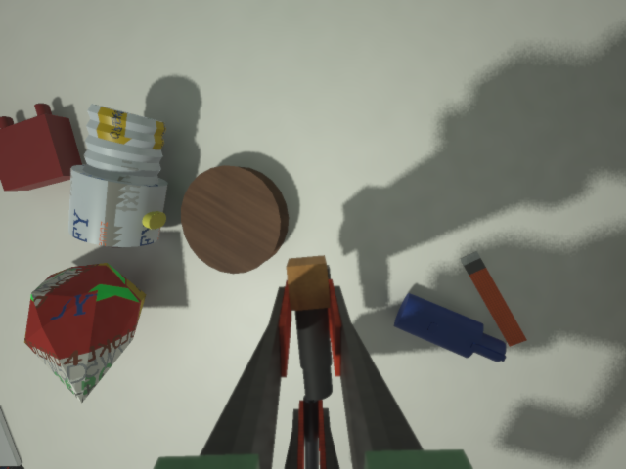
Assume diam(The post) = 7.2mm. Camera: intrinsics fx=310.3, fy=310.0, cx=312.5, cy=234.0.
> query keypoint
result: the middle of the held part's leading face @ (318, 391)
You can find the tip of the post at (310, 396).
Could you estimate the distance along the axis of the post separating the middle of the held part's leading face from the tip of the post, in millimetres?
5.8 mm

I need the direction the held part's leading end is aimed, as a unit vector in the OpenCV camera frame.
[0.09, 0.99, 0.12]

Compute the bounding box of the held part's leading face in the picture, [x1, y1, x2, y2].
[304, 382, 332, 400]

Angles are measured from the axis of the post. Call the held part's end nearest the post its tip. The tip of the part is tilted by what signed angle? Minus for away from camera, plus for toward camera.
+6°

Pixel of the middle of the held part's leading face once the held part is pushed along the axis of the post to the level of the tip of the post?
(318, 402)

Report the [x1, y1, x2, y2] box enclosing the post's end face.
[305, 392, 316, 400]

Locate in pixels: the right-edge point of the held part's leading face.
(332, 390)

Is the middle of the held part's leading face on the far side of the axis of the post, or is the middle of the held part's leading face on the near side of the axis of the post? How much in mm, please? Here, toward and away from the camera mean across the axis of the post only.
near side, 4.0 mm

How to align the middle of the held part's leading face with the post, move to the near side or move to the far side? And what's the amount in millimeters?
far side, 4.0 mm

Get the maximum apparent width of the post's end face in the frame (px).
11 px

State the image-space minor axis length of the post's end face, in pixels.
8 px

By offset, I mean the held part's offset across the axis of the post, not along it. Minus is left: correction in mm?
-3.8 mm

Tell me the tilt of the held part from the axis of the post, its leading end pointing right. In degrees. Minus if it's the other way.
4

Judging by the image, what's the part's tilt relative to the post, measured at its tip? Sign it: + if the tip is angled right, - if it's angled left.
4°

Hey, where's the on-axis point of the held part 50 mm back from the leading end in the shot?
(309, 287)

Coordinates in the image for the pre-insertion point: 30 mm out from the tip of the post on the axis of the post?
(309, 340)

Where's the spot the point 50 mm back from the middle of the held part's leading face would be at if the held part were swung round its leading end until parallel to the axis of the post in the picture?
(317, 291)

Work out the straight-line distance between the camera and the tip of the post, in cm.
16.9 cm

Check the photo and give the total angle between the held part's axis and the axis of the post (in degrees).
7°
